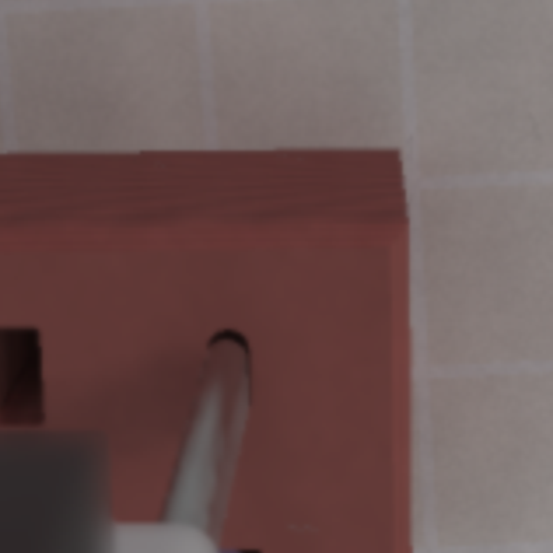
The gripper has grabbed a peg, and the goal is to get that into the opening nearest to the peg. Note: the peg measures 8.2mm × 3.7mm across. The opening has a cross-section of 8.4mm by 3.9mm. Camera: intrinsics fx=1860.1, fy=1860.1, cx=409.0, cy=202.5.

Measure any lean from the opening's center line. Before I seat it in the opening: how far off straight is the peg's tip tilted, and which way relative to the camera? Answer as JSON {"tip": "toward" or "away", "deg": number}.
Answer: {"tip": "toward", "deg": 4}

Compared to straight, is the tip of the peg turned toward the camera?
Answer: Yes

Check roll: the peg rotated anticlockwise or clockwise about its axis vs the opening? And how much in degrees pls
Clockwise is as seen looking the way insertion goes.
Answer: 0°
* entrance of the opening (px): (228, 373)
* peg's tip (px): (227, 382)
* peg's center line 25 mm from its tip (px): (196, 504)
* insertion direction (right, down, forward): [-0.03, -0.22, 0.98]
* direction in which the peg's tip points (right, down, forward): [0.00, -0.28, 0.96]
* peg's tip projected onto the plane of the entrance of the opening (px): (229, 373)
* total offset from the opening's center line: 0.1 mm
